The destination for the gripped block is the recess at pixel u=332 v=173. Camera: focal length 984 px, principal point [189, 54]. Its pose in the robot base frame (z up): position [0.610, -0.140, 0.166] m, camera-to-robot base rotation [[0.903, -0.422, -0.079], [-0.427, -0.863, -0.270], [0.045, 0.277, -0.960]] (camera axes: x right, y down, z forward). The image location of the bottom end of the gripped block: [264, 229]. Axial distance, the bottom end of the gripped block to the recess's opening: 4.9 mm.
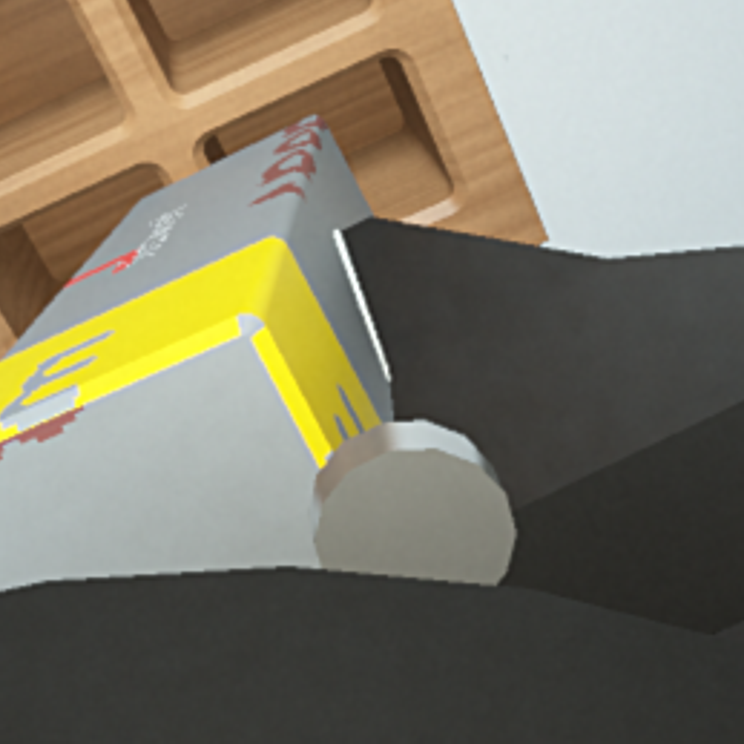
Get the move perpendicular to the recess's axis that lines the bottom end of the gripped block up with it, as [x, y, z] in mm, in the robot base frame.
[10.5, 0.9, 0.0]
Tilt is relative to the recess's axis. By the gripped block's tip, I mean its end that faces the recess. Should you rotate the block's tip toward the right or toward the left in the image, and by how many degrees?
Toward the left, 10°
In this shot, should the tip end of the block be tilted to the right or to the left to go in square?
It should be tilted to the left.
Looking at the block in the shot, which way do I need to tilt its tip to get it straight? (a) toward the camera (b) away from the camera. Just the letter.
a
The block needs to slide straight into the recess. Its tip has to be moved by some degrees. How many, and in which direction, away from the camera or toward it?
13 degrees, toward the camera.
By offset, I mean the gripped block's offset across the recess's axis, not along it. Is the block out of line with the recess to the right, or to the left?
left
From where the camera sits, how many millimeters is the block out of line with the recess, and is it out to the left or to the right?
10.4 mm, to the left
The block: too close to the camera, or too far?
Too far
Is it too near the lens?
No
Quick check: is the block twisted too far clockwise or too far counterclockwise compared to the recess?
counterclockwise
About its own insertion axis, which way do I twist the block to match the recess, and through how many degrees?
Clockwise, through 4 degrees.
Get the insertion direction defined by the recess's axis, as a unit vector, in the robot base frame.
[0.00, 0.00, -1.00]
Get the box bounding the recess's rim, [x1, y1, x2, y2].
[198, 54, 461, 284]
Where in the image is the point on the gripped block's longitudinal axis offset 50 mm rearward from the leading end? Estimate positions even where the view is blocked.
[186, 433]
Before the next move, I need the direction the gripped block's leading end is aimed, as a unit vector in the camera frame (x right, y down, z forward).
[0.19, -0.13, 0.97]
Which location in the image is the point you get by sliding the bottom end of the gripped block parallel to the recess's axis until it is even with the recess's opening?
[259, 212]
